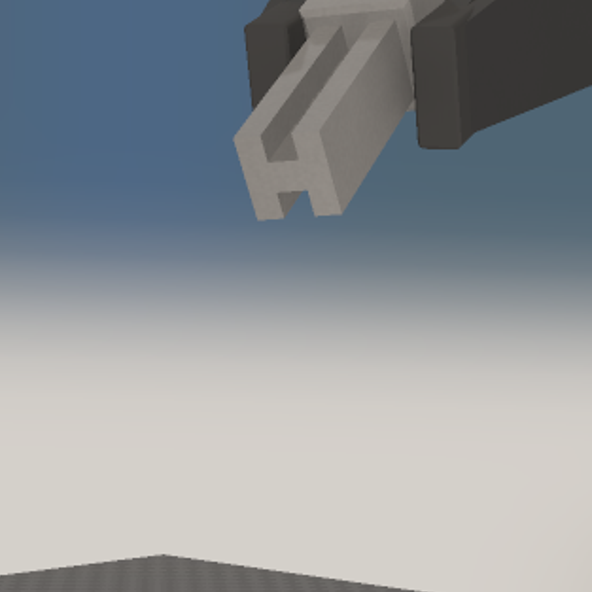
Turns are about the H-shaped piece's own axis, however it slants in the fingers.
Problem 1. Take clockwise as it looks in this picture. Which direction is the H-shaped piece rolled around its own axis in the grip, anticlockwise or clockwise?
anticlockwise
